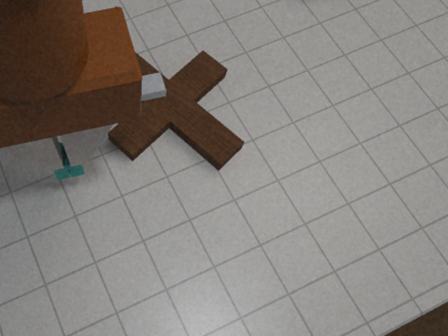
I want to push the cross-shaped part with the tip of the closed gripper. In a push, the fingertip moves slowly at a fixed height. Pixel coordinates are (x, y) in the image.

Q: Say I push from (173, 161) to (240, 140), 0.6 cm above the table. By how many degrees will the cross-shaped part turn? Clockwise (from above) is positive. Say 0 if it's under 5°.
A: -27

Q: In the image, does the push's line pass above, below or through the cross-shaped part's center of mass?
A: Below it

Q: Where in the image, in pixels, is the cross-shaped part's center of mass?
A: (169, 103)

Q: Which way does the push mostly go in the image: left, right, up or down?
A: right
